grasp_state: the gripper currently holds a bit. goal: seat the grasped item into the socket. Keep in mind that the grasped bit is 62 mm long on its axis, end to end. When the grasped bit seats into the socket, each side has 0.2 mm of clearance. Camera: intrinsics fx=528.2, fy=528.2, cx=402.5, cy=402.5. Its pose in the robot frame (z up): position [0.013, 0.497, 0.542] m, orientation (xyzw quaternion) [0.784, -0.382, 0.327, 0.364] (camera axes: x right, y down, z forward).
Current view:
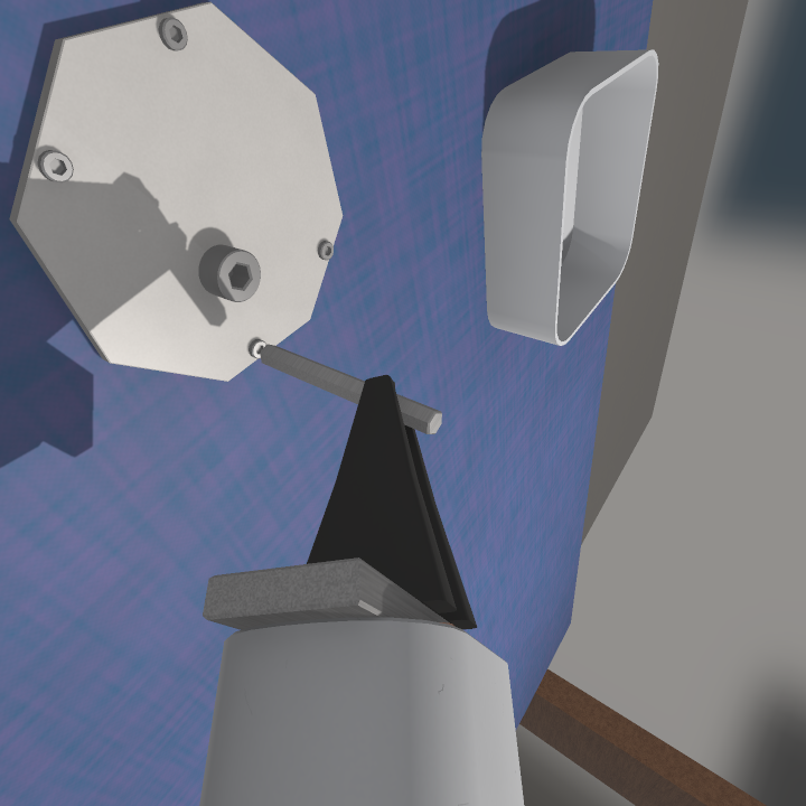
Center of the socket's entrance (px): (240, 276)
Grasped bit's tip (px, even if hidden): (267, 353)
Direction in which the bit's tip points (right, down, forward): [-0.79, -0.32, 0.52]
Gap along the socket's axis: 7.0 mm
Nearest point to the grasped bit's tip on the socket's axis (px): (256, 281)
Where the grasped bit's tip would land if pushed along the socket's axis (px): (252, 347)
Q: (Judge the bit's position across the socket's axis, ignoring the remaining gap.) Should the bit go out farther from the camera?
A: No
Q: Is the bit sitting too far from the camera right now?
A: Yes
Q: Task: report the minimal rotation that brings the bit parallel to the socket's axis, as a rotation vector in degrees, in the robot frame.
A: [0, 0, 0]
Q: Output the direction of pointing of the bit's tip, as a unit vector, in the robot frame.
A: [0.00, 0.00, -1.00]
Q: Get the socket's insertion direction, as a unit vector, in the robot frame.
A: [0.00, 0.00, -1.00]
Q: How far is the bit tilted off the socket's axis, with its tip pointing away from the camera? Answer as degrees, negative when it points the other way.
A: 0
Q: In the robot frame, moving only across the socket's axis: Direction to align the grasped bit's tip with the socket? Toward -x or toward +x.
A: +x
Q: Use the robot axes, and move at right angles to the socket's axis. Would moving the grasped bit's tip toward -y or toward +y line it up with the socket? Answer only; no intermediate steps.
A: +y
